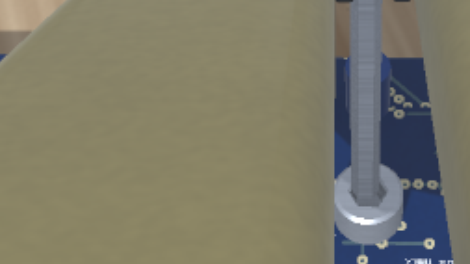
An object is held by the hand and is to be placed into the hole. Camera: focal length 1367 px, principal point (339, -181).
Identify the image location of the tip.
(365, 189)
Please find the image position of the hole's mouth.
(368, 190)
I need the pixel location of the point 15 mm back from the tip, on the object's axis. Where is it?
(365, 104)
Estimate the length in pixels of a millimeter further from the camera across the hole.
7.9
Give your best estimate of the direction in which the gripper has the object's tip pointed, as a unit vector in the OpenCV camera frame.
[0.01, 0.77, 0.63]
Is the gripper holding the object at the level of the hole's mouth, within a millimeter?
yes
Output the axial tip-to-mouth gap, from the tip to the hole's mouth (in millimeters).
0.2
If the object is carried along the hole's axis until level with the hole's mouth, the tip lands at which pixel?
(365, 190)
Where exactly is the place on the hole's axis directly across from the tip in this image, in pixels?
(368, 189)
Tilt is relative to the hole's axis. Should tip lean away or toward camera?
away
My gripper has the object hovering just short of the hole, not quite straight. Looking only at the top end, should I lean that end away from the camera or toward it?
Toward the camera.
